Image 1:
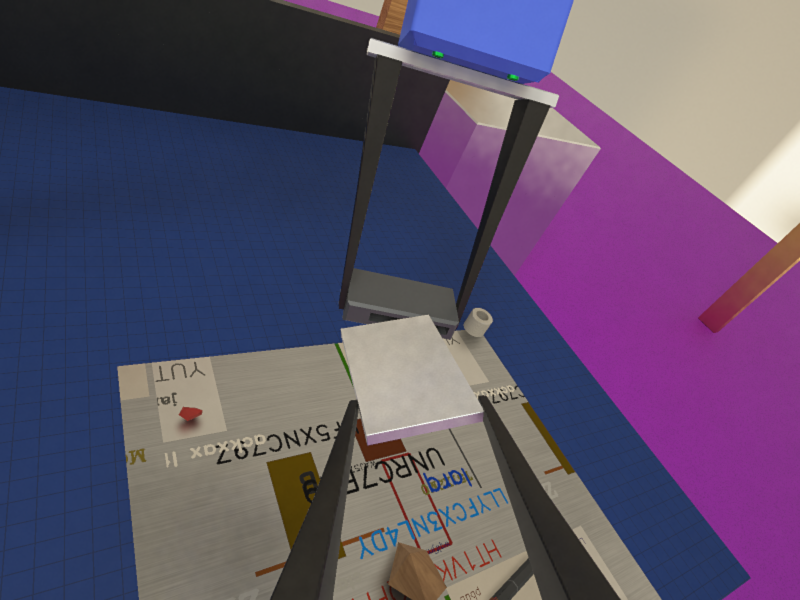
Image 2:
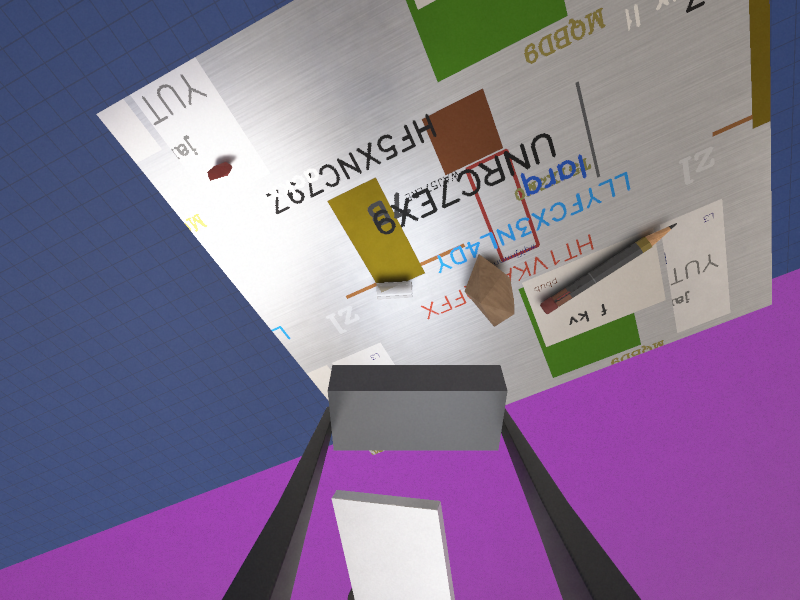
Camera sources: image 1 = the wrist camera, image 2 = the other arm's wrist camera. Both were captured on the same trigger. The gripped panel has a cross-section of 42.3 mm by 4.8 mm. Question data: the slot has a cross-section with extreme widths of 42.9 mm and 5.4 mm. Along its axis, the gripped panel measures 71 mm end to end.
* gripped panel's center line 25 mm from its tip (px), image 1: (397, 355)
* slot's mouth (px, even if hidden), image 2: (427, 439)
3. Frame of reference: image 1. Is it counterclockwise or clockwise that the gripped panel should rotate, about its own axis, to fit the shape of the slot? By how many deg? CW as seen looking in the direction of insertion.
17.0° clockwise
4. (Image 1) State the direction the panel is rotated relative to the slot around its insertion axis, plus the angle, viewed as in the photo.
counterclockwise, 17.0°
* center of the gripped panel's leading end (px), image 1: (385, 325)
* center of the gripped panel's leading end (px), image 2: (384, 499)
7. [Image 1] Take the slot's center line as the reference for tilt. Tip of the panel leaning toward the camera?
No
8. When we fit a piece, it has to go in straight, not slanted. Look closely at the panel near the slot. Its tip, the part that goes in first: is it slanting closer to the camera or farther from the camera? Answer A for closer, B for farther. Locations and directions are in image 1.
B
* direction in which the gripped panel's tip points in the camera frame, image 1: [-0.23, -0.46, 0.86]
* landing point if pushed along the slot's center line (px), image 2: (383, 465)
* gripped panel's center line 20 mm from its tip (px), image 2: (392, 541)
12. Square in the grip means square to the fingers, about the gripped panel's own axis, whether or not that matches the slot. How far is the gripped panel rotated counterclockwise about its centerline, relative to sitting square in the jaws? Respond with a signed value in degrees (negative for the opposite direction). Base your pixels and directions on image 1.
1.1
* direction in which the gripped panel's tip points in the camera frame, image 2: [-0.14, -0.94, -0.31]
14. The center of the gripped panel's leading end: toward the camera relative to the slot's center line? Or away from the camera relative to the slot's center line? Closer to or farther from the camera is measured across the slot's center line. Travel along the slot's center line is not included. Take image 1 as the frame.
toward
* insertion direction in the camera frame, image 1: [-0.03, -0.63, 0.78]
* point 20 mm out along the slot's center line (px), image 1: (411, 351)
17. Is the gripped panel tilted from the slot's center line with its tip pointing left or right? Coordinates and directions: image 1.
left
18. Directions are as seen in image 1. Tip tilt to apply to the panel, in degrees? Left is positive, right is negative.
-11.9°
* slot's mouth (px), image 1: (409, 324)
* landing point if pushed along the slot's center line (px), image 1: (385, 300)
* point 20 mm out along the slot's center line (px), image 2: (425, 474)
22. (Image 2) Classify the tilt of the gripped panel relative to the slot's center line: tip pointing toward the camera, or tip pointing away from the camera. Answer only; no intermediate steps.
away
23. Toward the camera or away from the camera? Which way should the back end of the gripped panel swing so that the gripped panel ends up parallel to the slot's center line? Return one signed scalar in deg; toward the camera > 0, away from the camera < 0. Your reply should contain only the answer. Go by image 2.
-13.5
